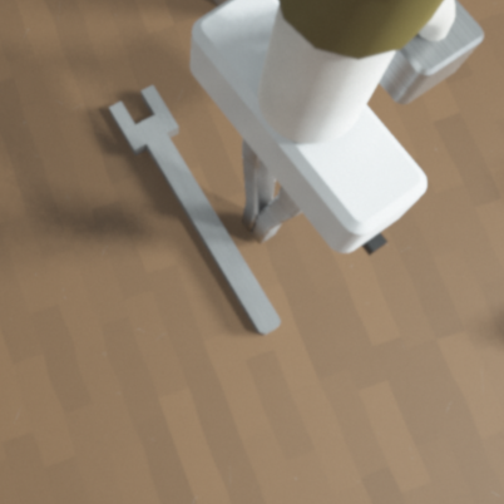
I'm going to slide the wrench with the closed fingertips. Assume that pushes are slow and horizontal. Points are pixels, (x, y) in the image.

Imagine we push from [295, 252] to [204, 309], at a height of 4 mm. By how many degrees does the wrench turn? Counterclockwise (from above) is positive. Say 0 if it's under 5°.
-23
